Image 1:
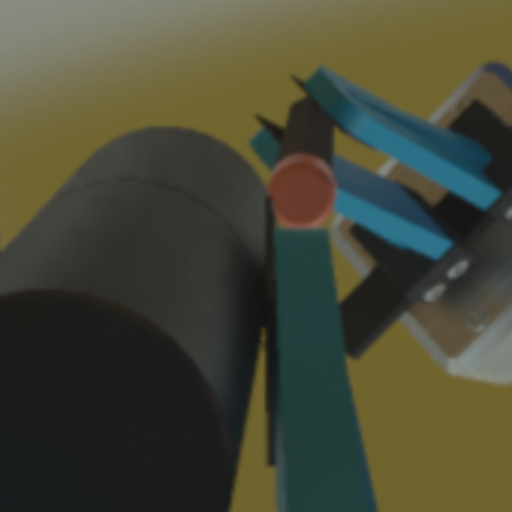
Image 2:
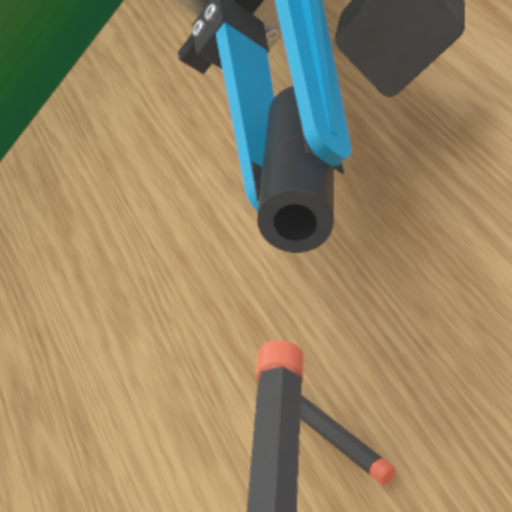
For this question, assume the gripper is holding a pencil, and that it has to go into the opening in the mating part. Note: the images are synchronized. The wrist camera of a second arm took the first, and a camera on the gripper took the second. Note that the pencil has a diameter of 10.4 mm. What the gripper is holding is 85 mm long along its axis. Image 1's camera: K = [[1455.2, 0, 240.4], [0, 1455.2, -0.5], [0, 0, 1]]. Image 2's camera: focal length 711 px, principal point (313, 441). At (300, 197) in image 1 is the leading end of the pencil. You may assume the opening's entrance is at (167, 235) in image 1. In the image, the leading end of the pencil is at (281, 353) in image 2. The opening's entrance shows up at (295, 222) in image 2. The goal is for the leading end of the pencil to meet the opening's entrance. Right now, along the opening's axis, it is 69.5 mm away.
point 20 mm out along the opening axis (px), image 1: (188, 193)
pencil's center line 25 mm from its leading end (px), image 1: (305, 164)
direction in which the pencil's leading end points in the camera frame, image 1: [-0.07, 0.09, -0.99]
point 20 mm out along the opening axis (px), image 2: (293, 266)
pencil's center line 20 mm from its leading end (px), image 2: (276, 423)
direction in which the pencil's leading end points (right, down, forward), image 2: [0.02, -0.80, 0.60]
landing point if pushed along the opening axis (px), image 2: (292, 174)
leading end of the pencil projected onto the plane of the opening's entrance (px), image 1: (278, 345)

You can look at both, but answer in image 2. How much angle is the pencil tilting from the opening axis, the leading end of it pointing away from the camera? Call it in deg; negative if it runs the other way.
0.0

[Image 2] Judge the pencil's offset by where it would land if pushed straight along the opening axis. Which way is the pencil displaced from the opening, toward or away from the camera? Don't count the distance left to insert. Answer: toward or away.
toward

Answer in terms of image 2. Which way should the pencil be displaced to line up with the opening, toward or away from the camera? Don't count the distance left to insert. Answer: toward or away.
away

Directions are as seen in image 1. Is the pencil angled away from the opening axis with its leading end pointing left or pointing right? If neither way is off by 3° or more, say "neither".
neither

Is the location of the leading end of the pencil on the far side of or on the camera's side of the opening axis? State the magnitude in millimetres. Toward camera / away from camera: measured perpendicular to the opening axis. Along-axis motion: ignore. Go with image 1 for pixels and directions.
7.7 mm to the far side

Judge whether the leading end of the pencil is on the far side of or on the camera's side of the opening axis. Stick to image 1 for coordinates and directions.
far side
